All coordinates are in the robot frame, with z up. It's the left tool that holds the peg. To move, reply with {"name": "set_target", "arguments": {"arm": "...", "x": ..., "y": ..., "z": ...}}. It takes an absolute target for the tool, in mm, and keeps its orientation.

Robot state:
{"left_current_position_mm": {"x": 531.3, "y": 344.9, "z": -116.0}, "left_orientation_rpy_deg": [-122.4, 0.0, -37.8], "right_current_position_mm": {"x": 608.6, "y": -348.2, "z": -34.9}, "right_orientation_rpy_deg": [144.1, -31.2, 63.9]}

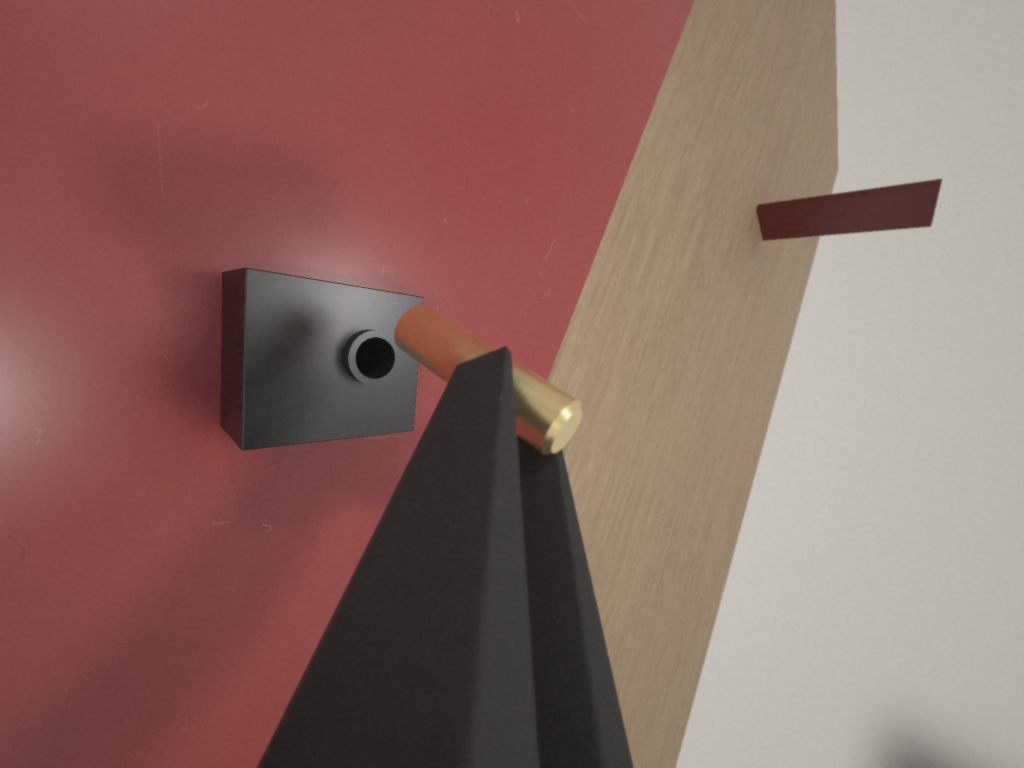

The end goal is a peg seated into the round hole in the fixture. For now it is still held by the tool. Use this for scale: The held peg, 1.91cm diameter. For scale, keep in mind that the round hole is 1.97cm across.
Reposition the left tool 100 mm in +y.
{"name": "set_target", "arguments": {"arm": "left", "x": 531.3, "y": 444.9, "z": -116.0}}
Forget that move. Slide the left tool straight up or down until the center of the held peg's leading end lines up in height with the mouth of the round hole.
{"name": "set_target", "arguments": {"arm": "left", "x": 531.3, "y": 344.9, "z": -159.2}}
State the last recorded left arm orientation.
[-122.4, 0.0, -37.8]
